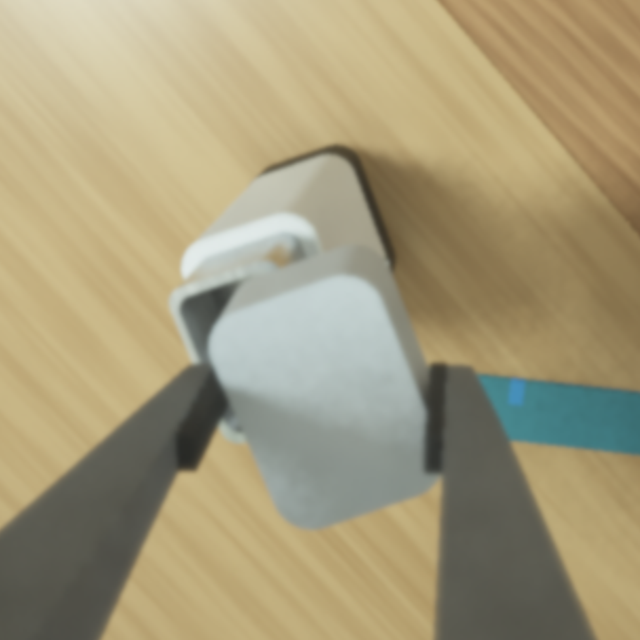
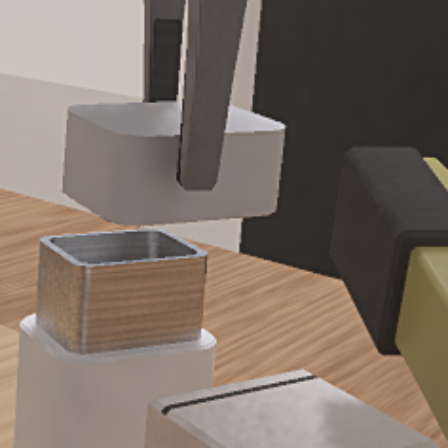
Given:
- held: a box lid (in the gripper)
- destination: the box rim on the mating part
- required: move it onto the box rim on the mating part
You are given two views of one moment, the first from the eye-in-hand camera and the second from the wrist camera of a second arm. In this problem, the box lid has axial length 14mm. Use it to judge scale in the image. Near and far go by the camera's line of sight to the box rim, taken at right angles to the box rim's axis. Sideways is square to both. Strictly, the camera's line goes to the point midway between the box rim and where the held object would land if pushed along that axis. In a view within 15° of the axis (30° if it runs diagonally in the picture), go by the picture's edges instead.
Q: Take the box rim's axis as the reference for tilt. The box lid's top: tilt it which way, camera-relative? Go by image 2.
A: Away from the camera.

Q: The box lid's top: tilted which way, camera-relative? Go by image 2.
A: Toward the camera.

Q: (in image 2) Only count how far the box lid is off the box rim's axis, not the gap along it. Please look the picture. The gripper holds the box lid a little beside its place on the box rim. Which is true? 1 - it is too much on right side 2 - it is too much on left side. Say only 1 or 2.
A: 1

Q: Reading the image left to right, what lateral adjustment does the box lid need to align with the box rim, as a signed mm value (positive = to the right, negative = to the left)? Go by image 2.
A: -7.1 mm

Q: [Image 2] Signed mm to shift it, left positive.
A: 7.1 mm

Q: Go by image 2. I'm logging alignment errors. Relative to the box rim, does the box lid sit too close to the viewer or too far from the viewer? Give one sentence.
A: It sits too close to the viewer.
